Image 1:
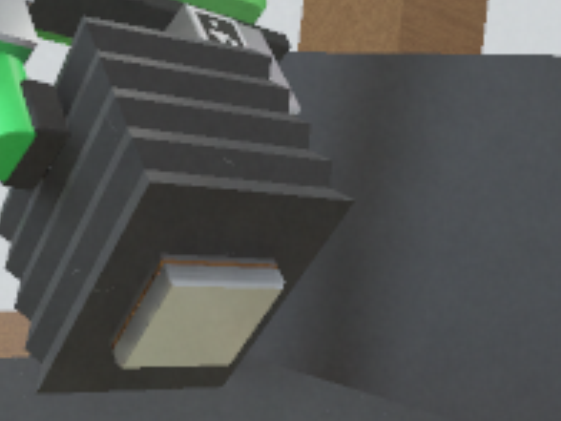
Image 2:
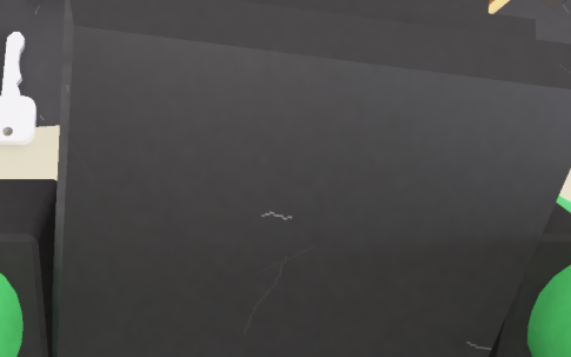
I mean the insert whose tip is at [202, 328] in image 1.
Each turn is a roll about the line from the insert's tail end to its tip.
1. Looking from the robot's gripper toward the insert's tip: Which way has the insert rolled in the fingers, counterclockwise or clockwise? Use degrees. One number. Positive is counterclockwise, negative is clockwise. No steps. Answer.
-7
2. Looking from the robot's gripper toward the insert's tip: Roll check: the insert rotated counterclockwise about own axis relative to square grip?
no
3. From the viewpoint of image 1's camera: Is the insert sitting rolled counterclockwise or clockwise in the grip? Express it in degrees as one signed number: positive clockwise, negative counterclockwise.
-7
